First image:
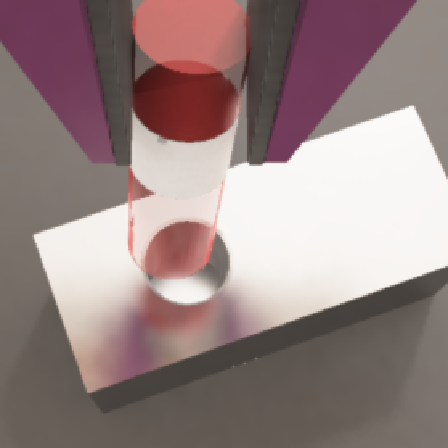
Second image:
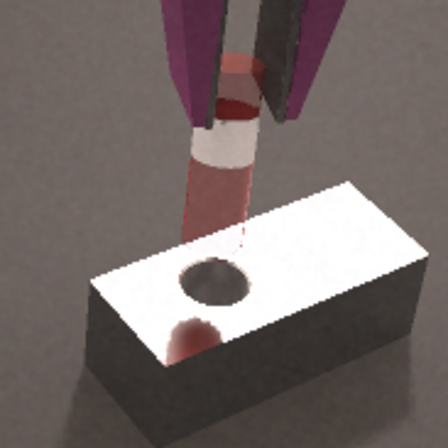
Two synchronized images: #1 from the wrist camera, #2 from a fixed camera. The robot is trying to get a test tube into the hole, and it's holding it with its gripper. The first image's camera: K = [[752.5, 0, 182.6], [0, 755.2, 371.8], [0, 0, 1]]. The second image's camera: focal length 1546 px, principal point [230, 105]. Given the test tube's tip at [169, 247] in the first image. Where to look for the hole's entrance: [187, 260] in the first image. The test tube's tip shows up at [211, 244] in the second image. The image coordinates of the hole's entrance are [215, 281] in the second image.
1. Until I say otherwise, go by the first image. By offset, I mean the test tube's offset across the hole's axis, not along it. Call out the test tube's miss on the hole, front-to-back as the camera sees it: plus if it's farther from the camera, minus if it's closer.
-2.5 mm
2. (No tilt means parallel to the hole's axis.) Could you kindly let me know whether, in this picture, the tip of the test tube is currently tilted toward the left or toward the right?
The tip is tilted toward the left.
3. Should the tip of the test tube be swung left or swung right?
It should be swung right.
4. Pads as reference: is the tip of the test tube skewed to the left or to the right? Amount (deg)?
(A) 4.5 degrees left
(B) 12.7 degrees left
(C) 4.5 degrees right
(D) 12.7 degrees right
A
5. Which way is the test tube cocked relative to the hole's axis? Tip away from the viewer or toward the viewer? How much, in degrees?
Toward, 14.0 degrees
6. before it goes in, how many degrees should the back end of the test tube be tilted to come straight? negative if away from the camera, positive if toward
+14.0°
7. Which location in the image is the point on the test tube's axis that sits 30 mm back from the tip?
[186, 92]
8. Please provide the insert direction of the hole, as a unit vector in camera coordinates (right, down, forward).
[0.00, 0.19, 0.98]
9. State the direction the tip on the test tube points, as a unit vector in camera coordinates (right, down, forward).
[-0.08, 0.42, 0.90]
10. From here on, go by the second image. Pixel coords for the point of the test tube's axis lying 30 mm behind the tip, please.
[228, 104]
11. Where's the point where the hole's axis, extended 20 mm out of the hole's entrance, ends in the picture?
[225, 206]
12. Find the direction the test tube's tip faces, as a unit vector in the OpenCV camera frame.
[-0.11, 0.93, 0.35]
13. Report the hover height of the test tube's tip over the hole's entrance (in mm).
12.6 mm
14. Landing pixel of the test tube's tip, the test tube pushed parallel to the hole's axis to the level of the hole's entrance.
[205, 291]
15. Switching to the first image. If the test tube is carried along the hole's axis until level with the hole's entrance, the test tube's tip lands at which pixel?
[170, 274]
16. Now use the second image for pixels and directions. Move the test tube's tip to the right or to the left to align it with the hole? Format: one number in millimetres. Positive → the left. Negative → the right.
-1.6
